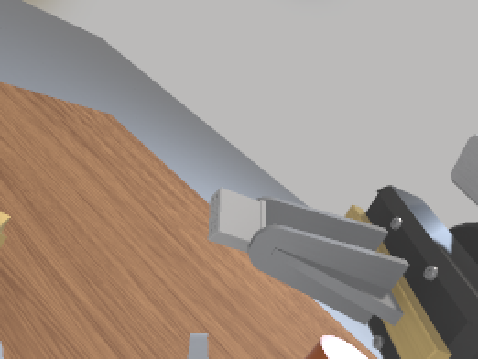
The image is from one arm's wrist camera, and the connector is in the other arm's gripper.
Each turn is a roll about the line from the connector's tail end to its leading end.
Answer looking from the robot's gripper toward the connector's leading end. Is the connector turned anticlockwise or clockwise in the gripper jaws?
Anticlockwise
